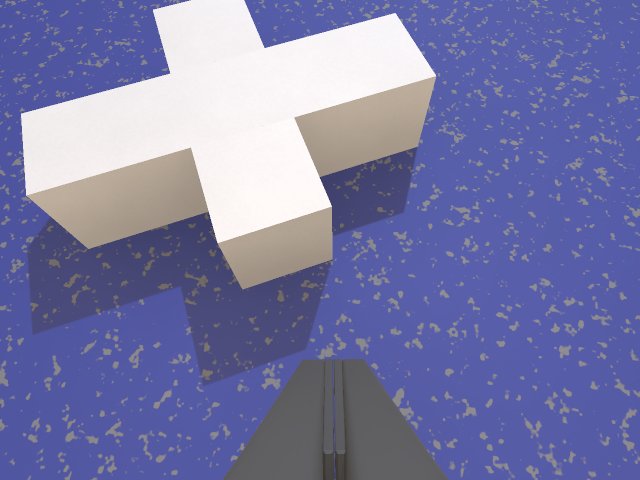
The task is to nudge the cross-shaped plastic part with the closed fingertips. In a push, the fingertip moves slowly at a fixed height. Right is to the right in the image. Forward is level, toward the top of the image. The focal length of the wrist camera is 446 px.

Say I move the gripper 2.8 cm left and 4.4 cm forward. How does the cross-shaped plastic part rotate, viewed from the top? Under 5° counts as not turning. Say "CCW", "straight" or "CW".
CW

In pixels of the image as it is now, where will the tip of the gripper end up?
(228, 217)

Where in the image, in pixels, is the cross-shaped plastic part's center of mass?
(240, 131)

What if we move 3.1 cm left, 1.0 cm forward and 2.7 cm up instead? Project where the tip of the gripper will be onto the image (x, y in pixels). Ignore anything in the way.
(159, 312)

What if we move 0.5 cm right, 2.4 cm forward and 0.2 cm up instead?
(352, 282)

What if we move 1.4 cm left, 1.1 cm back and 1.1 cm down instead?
(276, 447)

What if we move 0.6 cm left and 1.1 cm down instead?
(307, 396)
